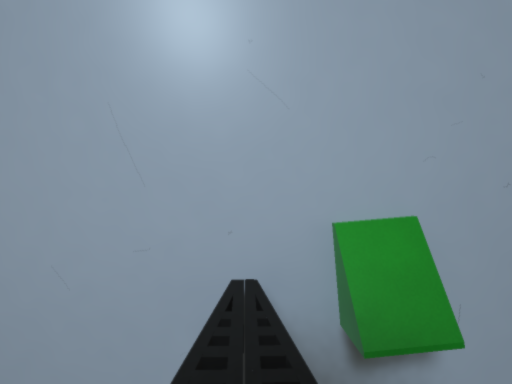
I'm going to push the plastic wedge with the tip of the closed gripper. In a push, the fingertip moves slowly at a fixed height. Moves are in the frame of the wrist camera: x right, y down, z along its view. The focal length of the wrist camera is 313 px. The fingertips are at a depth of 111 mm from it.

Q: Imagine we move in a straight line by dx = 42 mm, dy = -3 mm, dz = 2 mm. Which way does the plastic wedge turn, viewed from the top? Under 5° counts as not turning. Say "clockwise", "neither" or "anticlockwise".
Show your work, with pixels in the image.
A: The push goes from [244, 301] to [359, 291].
In the image, it goes mostly right.
The center of mass is at [387, 290].
The push's line passes through the center of mass.
Pushing right, through the center of mass, slides it with almost no turn.
Answer: neither

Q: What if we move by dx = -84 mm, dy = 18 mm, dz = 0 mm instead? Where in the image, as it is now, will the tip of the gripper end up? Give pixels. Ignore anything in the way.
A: [8, 352]
